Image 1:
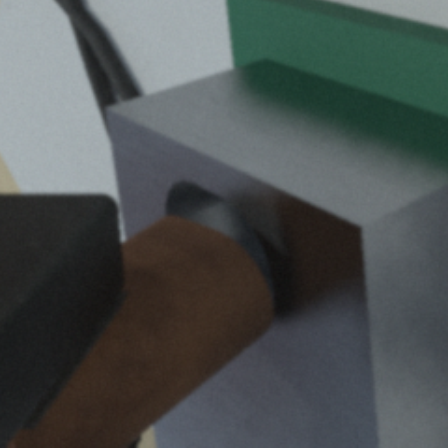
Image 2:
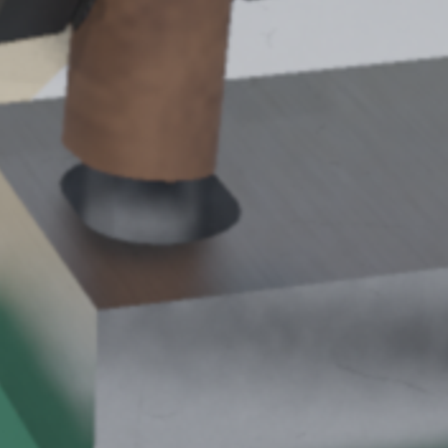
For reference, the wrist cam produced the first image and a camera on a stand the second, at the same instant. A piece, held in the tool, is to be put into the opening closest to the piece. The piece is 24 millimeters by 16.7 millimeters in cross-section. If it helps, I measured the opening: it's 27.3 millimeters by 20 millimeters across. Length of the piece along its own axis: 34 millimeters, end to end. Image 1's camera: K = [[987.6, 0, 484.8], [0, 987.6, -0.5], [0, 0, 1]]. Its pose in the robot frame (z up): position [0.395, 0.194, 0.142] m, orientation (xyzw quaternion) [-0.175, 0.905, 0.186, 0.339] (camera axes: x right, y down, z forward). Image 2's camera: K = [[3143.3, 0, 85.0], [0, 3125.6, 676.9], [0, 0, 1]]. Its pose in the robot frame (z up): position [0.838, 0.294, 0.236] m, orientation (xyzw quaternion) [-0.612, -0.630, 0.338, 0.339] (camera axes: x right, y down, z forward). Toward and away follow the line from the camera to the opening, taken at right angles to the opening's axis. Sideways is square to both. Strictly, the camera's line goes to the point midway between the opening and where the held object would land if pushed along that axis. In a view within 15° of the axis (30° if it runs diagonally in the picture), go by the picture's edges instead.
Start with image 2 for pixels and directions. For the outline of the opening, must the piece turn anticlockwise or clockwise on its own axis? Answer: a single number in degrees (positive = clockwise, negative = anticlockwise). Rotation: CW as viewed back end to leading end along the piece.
1
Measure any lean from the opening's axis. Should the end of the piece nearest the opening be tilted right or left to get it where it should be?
right
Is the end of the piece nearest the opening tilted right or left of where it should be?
left
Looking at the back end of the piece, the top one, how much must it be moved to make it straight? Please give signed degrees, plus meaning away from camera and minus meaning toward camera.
-9°
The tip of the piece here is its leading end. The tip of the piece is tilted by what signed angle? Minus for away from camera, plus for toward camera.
+9°
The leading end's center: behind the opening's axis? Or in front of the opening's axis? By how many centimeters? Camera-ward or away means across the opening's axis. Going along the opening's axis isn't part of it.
Behind, 0.43 cm
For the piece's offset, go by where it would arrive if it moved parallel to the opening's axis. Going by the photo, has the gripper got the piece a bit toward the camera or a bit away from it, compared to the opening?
A bit away from the camera, 4.3 mm.
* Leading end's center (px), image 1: (210, 275)
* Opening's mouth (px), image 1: (216, 254)
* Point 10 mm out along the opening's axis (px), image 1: (151, 284)
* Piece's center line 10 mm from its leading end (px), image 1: (150, 318)
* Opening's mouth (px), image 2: (149, 197)
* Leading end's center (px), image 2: (138, 154)
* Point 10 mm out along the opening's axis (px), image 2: (151, 120)
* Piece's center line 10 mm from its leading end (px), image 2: (145, 74)
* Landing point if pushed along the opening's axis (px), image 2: (137, 182)
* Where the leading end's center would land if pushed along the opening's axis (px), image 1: (234, 264)
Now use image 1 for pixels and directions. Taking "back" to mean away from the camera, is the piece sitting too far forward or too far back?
too far forward
